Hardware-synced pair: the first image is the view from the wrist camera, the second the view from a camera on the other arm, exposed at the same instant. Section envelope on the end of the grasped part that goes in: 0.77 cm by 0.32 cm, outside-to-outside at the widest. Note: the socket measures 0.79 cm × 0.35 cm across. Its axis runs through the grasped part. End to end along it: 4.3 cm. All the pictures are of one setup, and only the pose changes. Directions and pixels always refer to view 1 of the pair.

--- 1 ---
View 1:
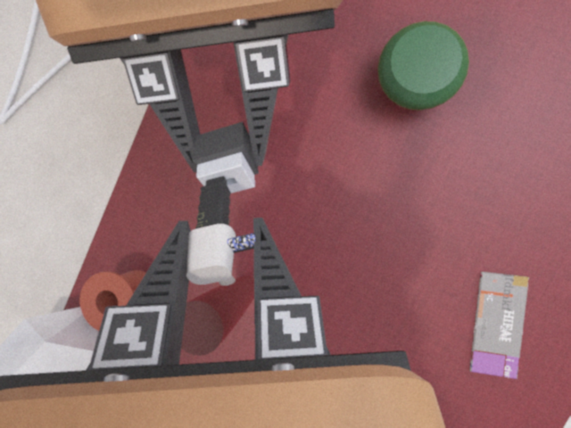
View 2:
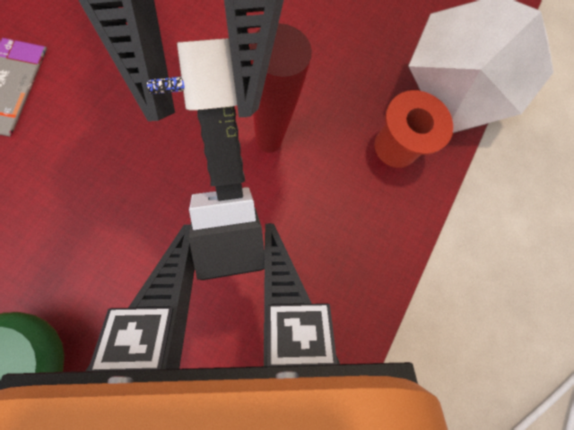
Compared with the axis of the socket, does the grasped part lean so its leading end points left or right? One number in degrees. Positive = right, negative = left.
2
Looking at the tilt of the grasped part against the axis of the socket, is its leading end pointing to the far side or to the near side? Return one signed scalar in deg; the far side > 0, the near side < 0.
6
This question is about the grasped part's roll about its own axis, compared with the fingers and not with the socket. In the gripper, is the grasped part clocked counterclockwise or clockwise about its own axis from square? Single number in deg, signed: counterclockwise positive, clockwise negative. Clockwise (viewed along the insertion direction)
15
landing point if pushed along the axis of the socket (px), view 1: [216, 179]

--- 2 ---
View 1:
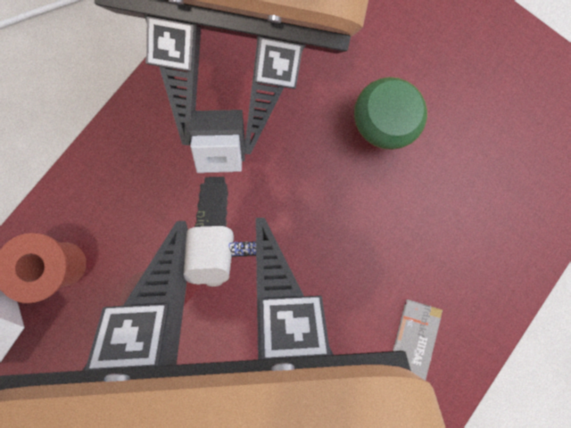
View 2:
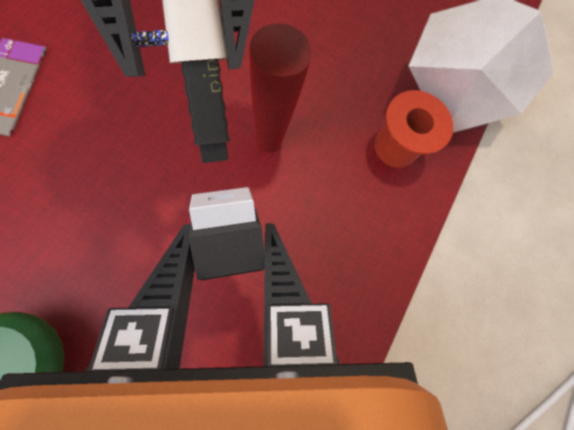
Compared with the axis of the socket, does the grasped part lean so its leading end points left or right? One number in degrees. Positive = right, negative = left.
0
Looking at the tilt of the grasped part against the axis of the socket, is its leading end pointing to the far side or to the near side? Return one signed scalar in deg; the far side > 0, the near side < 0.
0
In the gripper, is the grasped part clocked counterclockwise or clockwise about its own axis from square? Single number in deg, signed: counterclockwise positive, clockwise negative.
0
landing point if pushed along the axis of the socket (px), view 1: [216, 159]

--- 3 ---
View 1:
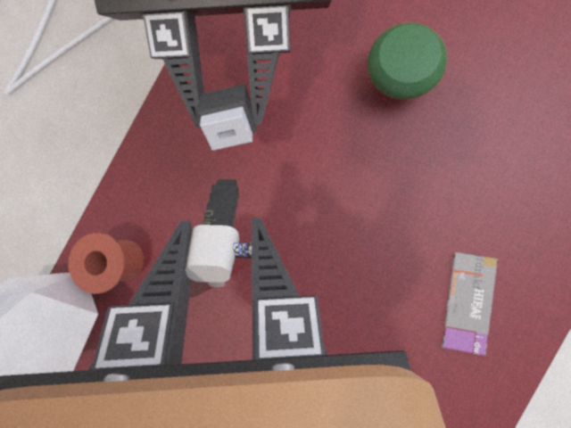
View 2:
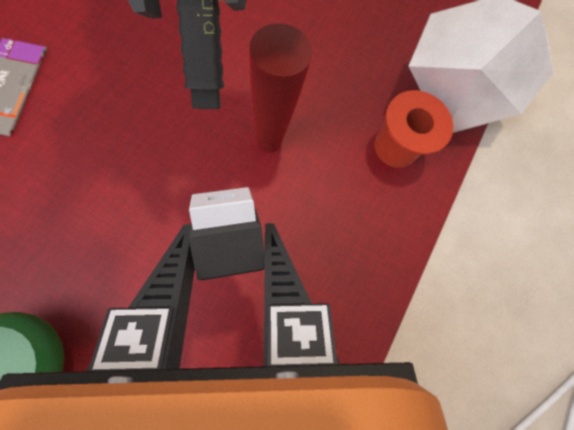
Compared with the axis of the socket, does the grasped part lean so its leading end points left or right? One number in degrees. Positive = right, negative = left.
6
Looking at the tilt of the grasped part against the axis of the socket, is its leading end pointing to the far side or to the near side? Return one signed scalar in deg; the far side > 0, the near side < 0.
3
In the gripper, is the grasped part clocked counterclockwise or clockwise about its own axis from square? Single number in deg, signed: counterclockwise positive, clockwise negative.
0
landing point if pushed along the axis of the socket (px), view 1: [230, 140]

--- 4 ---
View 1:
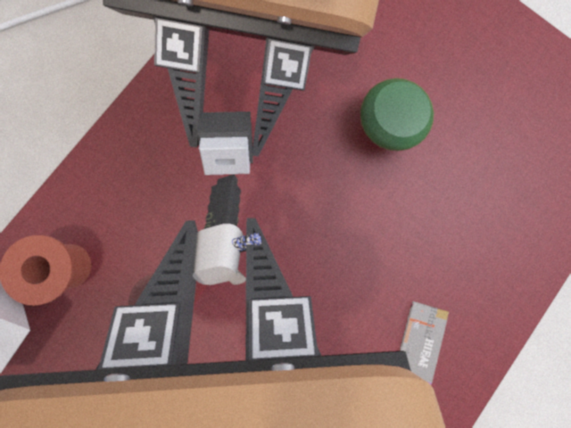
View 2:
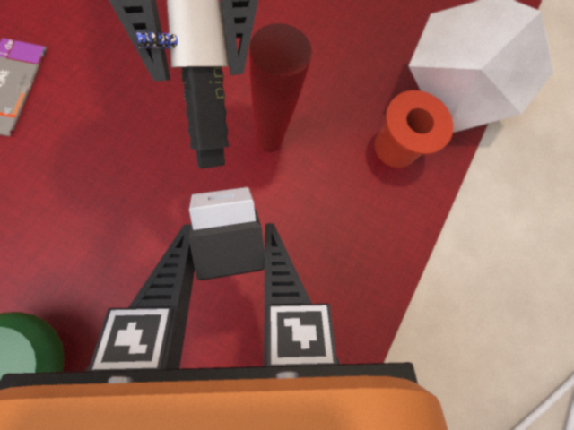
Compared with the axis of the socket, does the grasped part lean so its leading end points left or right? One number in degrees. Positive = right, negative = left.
3
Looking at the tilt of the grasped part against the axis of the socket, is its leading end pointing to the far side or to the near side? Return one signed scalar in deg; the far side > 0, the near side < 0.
-1
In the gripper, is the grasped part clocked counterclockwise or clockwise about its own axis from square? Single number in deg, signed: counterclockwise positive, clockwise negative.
23
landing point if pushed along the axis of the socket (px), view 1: [228, 161]

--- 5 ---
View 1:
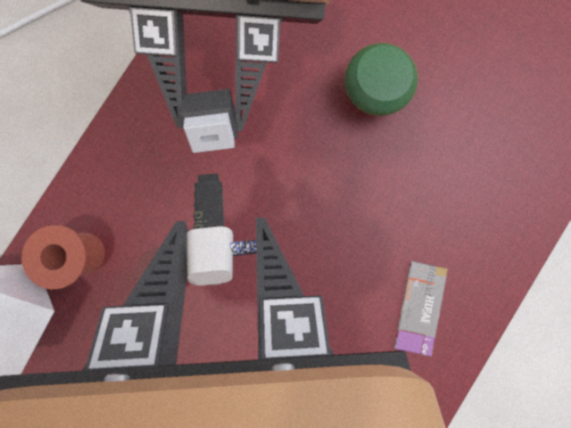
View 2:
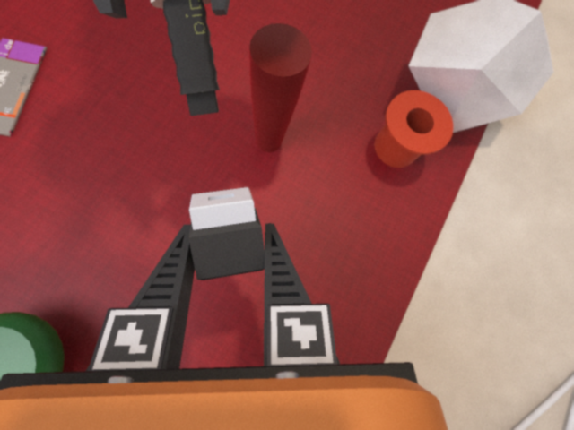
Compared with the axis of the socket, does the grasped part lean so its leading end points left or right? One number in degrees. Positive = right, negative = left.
-3
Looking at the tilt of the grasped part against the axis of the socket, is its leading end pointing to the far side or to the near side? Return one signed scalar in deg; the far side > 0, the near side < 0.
-2
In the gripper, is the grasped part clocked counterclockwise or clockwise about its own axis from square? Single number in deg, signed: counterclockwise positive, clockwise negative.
0
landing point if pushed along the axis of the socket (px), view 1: [210, 134]
